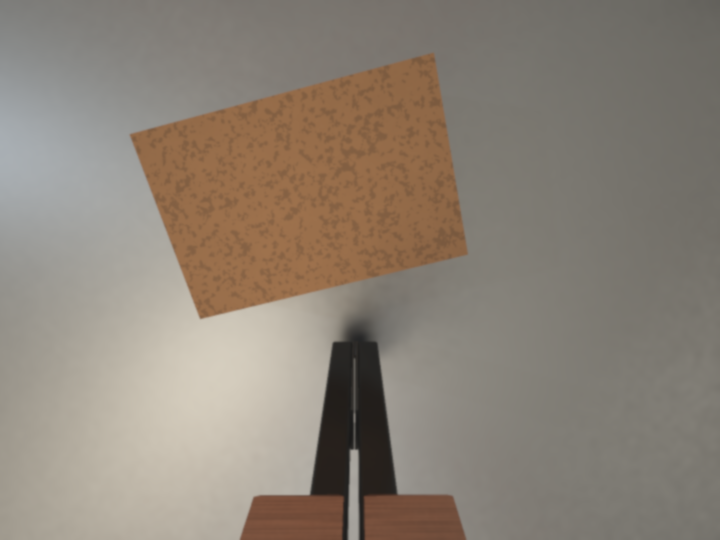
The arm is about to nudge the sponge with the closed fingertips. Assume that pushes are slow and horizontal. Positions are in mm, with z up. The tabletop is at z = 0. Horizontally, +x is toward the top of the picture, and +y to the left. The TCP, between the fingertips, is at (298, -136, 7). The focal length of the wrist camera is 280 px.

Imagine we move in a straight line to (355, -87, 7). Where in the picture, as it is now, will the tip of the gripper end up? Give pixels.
(226, 222)

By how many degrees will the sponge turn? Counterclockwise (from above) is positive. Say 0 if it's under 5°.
-36

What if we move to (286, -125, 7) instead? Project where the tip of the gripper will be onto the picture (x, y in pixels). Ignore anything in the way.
(330, 382)

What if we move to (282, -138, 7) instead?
(357, 390)
